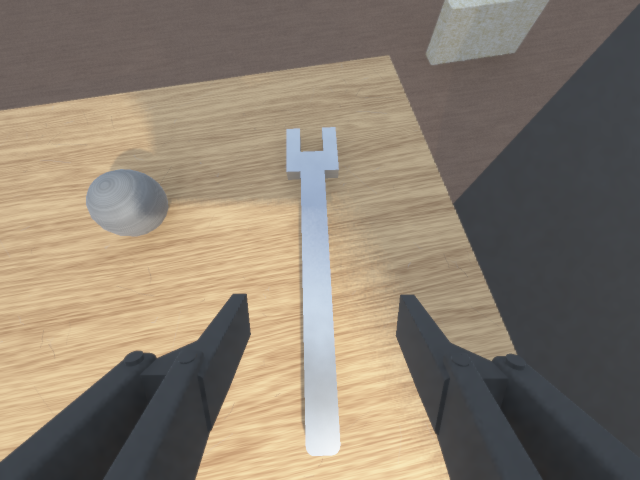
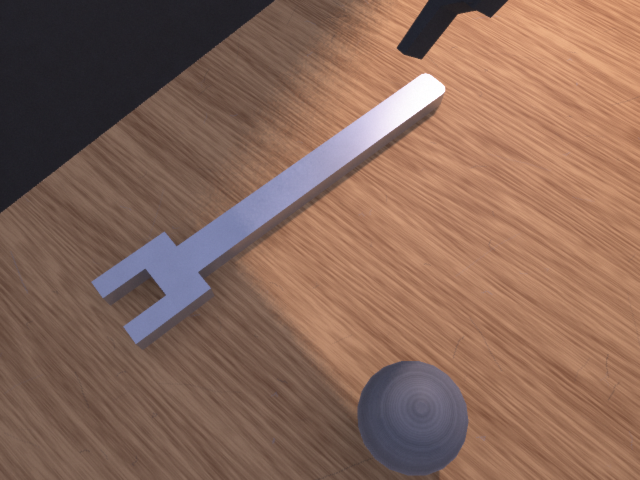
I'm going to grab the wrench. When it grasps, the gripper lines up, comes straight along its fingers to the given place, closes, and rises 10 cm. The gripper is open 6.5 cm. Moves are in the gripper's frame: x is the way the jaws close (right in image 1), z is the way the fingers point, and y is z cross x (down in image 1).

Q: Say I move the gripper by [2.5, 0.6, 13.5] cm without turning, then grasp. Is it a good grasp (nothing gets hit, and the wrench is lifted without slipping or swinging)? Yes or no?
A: No

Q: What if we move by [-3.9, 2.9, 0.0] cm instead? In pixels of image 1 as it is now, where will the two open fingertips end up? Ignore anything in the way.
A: [172, 366] and [308, 368]

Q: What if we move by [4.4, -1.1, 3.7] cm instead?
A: [344, 258] and [462, 259]

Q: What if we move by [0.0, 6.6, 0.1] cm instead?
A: [260, 422] and [385, 423]

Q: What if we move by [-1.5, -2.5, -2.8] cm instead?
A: [169, 299] and [380, 300]

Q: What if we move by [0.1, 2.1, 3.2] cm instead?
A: [268, 312] and [381, 313]

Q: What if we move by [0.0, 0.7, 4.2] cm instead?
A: [268, 282] and [377, 283]

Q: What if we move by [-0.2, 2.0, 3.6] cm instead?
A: [265, 307] and [375, 308]

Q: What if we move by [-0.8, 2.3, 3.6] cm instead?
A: [256, 312] and [364, 313]
